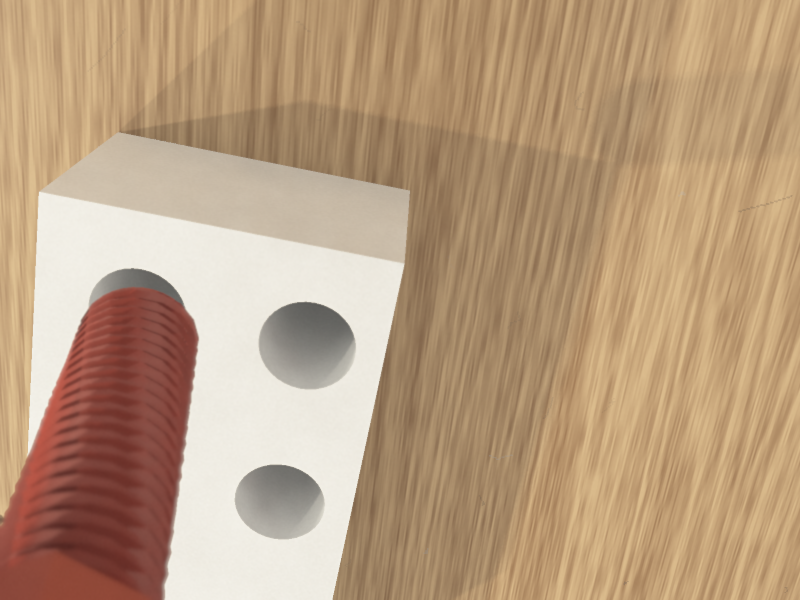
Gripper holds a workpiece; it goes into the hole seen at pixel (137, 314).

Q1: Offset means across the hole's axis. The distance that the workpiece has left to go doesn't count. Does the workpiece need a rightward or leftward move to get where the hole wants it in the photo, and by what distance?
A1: Leftward, 14.8 mm

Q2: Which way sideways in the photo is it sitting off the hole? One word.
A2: right

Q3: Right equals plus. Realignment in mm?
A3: -14.8 mm

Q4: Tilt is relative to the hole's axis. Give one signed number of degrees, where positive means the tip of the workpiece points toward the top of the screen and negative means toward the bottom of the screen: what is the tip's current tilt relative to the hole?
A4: 3.2

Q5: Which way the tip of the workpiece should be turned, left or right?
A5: It should be turned to the right.

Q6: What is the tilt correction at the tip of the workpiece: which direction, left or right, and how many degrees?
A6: Right, 9.0°

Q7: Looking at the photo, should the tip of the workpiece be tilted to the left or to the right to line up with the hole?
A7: To the right.

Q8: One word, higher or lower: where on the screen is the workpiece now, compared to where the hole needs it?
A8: higher
